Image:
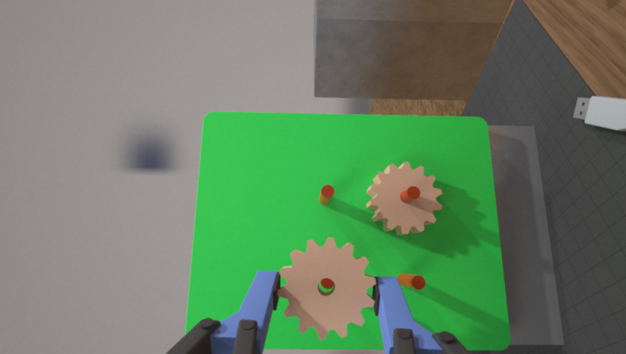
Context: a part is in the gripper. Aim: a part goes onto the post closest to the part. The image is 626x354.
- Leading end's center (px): (326, 283)
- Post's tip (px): (327, 281)
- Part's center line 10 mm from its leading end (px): (326, 286)
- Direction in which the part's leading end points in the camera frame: [0.04, 0.19, 0.98]
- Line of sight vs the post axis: 5.1°

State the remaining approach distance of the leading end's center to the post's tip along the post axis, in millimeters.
Unclear when looking along the axis: probably 2 to 23 mm. A side view would help.
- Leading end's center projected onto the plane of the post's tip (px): (324, 281)
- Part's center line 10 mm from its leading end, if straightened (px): (327, 285)

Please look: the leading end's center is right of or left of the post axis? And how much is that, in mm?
2 mm left

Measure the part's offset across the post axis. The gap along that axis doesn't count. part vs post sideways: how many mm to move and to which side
2 mm, right
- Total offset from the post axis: 2 mm
